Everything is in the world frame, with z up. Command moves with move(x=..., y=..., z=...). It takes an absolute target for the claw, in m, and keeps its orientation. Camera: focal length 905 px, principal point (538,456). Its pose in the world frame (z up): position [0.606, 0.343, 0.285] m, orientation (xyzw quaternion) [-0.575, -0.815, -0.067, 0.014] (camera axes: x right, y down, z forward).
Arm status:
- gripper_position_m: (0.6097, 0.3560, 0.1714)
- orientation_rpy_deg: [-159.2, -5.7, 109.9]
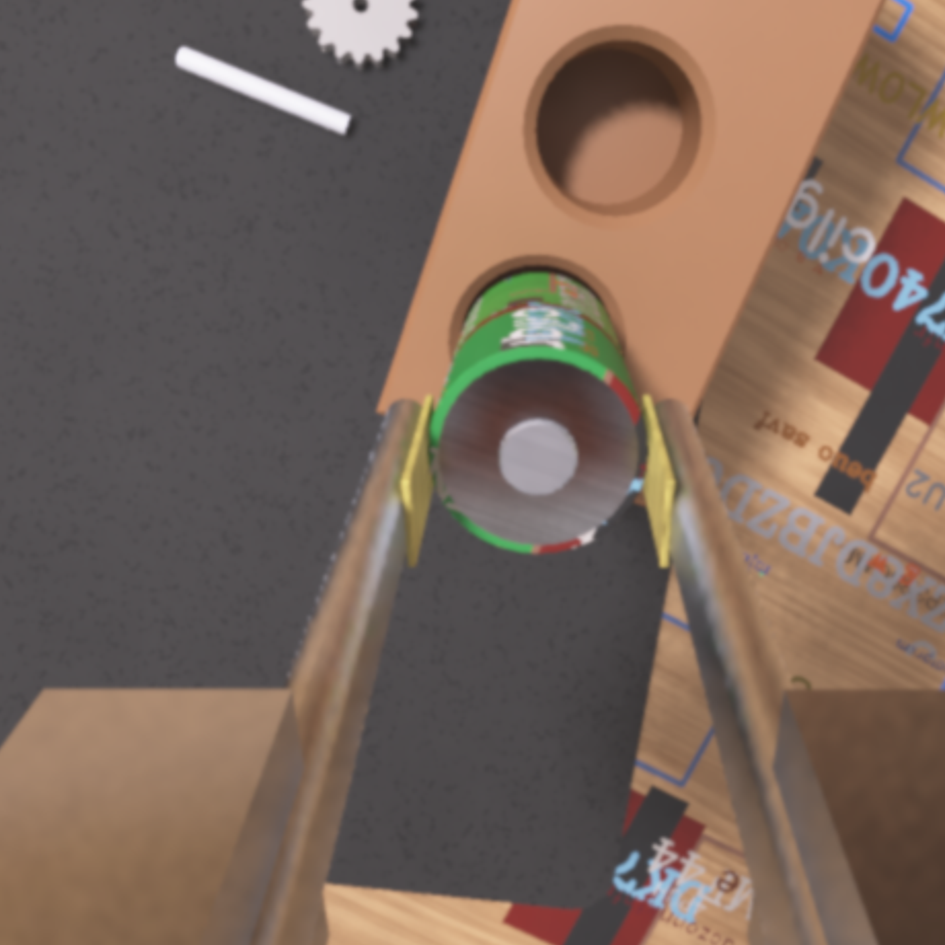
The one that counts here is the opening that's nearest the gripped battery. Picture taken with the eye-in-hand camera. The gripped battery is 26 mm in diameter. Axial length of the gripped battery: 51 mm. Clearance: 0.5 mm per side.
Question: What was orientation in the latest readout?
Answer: [-159.2, -5.7, 109.9]
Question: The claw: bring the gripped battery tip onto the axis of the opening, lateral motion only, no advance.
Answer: move(x=0.6099, y=0.3559, z=0.1713)
